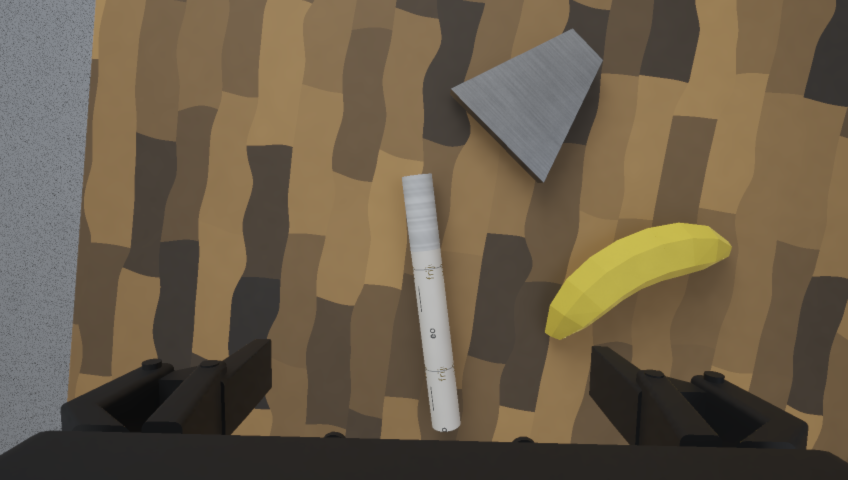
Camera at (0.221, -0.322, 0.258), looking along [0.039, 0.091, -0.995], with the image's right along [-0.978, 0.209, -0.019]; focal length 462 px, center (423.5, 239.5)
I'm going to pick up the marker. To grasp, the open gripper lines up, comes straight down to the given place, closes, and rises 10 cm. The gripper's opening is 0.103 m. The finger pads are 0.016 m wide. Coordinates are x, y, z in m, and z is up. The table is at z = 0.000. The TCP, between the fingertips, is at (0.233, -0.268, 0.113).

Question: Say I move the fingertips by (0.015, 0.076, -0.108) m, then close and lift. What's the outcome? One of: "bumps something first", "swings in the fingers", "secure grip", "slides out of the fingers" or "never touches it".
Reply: secure grip
